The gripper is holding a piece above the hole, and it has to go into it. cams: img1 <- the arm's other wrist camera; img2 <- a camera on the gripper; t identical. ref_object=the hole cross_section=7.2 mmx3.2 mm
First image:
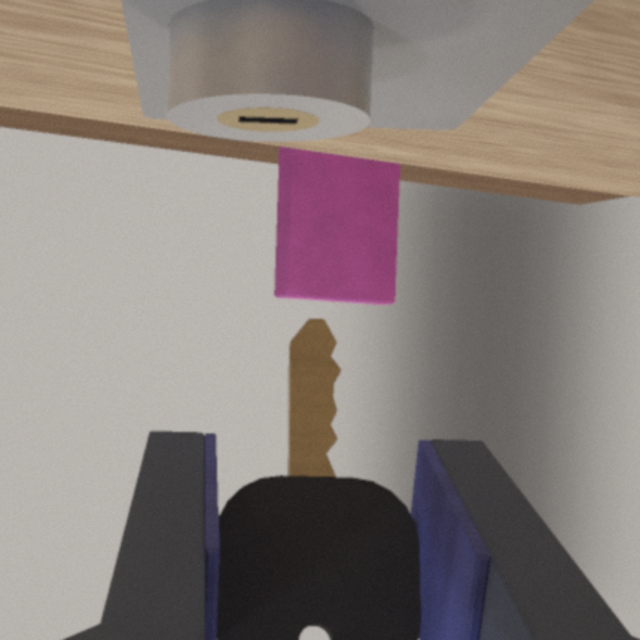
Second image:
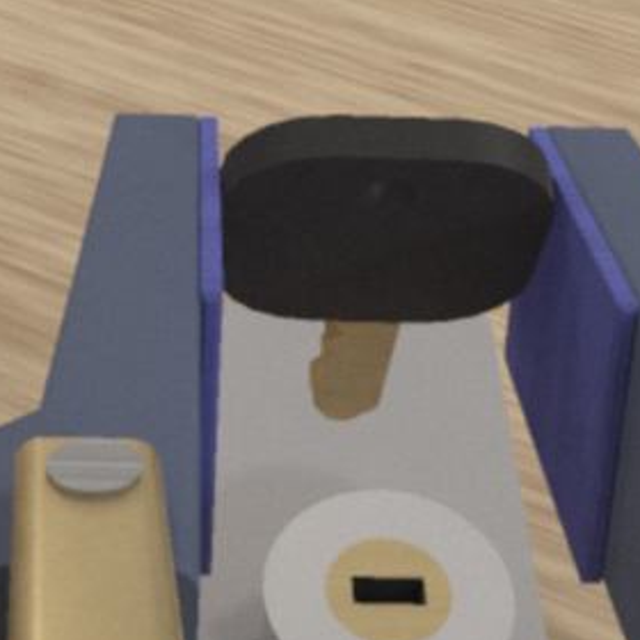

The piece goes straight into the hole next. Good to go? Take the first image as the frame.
Not yet. Tilt the piece's rear end 17 degrees further from the camera, pivoting on its leading end. Move the piece 7 mm to the left and 3 mm nearer to the camera. Then push it straight in.
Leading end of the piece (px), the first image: [315, 322]
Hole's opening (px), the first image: [268, 120]
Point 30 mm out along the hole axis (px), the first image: [260, 368]
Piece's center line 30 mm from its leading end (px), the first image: [315, 563]
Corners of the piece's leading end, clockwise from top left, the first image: [308, 318], [324, 318], [322, 325], [306, 325]
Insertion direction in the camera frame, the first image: [0.03, -1.00, -0.04]
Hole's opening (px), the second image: [388, 590]
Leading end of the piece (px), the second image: [337, 407]
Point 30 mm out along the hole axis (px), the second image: [423, 381]
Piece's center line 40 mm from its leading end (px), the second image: [391, 167]
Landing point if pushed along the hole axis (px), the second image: [317, 571]
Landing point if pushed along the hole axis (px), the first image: [322, 126]
